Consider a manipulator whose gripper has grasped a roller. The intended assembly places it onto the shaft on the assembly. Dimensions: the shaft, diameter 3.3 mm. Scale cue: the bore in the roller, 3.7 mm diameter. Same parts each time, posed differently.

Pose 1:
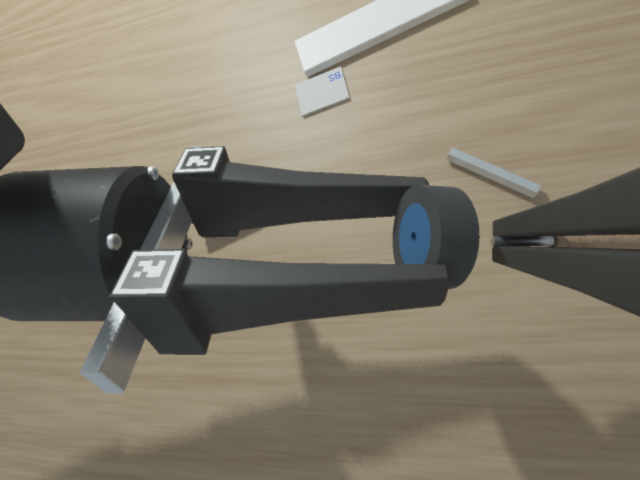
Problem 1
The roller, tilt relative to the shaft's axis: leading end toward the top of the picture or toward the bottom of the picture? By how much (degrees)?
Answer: 2° down
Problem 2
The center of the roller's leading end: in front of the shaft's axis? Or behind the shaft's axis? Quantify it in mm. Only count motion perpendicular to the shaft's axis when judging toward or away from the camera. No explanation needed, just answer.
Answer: 2.4 mm behind
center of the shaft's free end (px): (492, 241)
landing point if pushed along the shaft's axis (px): (489, 237)
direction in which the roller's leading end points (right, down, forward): [0.98, 0.03, 0.22]

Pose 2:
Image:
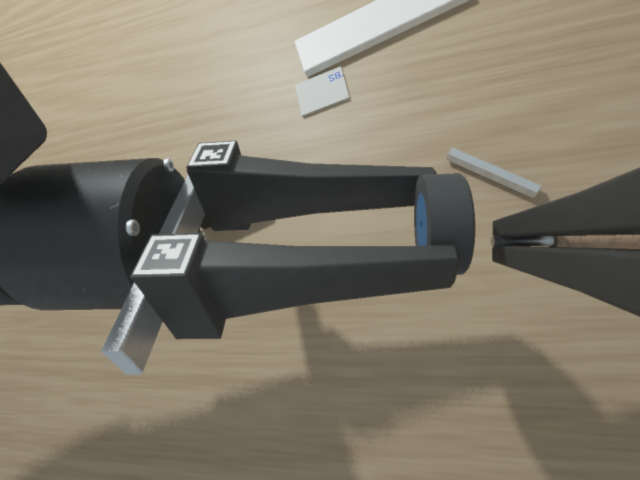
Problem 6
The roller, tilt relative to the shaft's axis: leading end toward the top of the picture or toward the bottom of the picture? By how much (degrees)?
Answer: 1° up
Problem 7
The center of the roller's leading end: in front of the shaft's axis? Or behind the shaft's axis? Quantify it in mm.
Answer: 3.4 mm behind
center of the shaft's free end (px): (492, 241)
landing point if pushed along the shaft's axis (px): (488, 223)
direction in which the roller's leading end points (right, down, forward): [0.99, -0.04, -0.11]
